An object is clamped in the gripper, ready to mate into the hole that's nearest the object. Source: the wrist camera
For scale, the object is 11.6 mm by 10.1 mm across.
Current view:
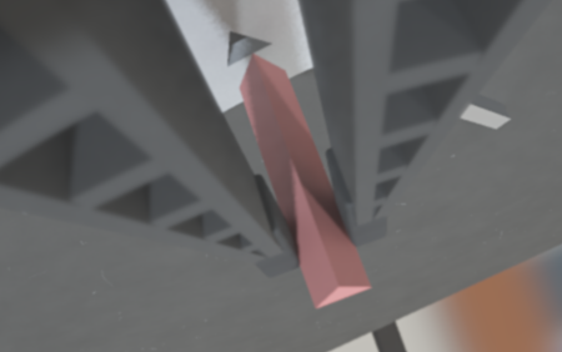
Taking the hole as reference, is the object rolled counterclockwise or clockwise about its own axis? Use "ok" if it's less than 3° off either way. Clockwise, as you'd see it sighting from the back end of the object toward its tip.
clockwise

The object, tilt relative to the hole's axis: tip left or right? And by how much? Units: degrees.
1° left

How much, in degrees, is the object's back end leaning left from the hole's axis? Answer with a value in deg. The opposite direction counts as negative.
-1

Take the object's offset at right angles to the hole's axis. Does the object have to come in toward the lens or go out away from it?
in

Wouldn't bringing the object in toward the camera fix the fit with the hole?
Yes
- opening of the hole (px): (243, 47)
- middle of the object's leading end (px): (259, 70)
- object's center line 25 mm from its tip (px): (290, 155)
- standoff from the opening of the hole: 5 mm
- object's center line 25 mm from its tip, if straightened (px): (287, 156)
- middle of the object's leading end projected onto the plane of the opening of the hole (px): (254, 56)
